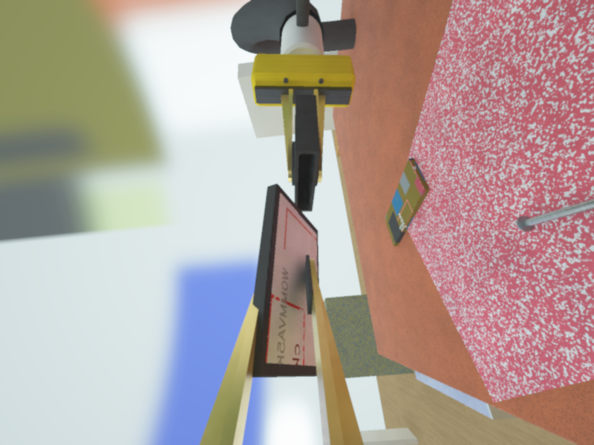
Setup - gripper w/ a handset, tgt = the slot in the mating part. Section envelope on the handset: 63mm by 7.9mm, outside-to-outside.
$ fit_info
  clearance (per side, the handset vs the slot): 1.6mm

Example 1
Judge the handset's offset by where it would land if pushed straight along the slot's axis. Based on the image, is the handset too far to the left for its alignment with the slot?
Yes
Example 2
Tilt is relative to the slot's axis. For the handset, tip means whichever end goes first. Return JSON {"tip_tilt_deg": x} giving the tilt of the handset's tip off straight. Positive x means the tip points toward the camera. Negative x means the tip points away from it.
{"tip_tilt_deg": -2}
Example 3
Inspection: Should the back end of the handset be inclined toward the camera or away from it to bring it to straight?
The back end should be inclined 2° away from the camera.
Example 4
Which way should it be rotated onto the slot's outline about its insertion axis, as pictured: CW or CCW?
CW
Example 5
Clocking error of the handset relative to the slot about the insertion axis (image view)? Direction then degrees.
CCW 28 deg
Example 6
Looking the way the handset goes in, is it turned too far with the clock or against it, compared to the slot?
Against it
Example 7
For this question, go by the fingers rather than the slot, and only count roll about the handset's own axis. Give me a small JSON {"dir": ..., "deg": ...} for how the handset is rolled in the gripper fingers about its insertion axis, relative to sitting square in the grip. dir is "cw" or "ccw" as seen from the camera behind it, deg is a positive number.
{"dir": "ccw", "deg": 29}
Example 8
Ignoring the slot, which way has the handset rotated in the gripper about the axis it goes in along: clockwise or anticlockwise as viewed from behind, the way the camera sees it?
anticlockwise
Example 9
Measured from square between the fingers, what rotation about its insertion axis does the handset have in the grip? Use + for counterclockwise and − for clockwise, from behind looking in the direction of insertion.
29°
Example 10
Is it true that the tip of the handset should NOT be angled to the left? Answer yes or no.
no
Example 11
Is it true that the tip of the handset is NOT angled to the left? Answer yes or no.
yes
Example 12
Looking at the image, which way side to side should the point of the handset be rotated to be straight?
Left
